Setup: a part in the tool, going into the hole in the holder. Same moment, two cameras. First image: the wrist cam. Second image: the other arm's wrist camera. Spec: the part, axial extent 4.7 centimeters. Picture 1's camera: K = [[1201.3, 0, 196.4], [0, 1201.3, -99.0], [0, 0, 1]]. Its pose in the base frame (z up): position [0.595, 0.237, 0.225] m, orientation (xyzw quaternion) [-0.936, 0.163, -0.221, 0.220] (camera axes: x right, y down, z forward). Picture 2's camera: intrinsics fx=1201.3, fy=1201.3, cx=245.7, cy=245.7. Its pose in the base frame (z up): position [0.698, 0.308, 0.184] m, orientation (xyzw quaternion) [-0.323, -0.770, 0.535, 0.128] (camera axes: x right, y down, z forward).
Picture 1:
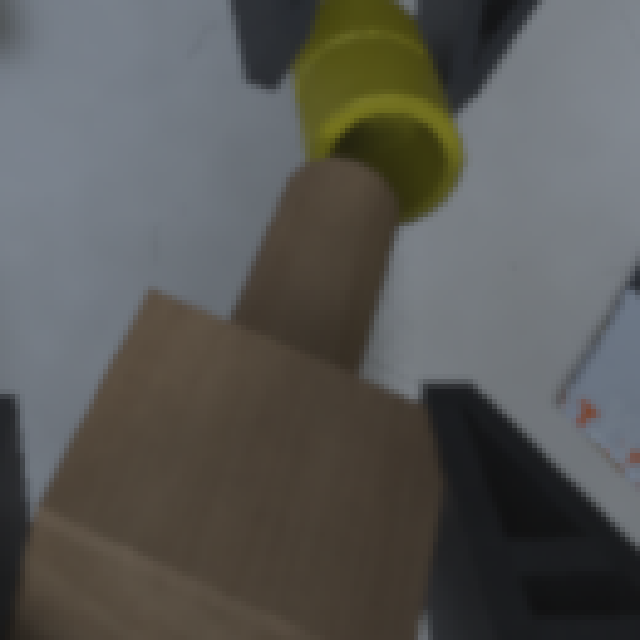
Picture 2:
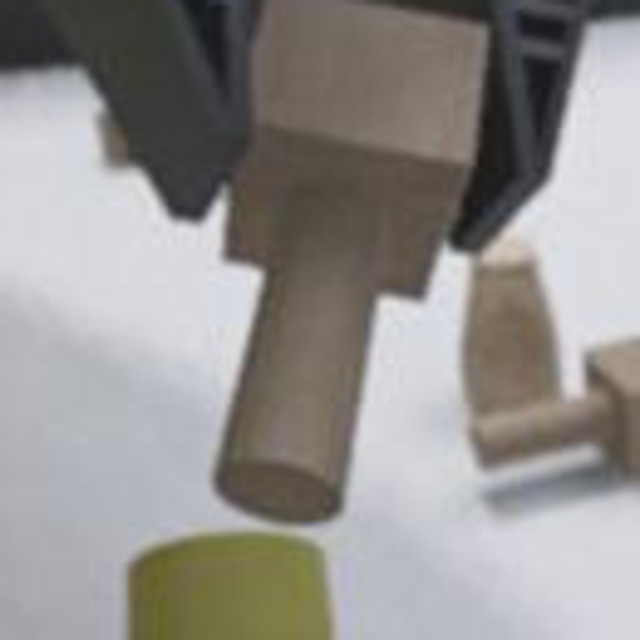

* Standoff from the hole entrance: 5.5 mm
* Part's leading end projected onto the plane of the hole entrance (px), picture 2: (284, 564)
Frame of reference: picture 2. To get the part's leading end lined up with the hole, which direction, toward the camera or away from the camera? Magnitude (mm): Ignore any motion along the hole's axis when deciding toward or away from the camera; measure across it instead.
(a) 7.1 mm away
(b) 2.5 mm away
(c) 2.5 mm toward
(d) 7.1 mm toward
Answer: c
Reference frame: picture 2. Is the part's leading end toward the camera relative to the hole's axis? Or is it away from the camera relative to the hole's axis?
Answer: Away
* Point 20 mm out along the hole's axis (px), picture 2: (207, 319)
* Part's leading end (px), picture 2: (277, 494)
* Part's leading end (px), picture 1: (340, 209)
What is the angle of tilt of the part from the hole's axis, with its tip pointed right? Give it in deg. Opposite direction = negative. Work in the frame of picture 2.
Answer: -16
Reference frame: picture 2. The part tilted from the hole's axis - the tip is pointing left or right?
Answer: Left
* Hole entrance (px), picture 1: (386, 165)
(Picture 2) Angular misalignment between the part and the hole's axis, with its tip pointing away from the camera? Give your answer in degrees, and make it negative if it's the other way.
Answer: -8
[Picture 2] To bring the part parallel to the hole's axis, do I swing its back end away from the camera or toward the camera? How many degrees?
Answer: 8° toward
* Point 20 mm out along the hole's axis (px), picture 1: (425, 310)
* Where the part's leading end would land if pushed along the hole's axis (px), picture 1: (333, 173)
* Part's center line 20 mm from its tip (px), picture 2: (319, 290)
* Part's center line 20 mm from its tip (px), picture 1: (287, 368)
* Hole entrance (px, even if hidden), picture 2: (225, 560)
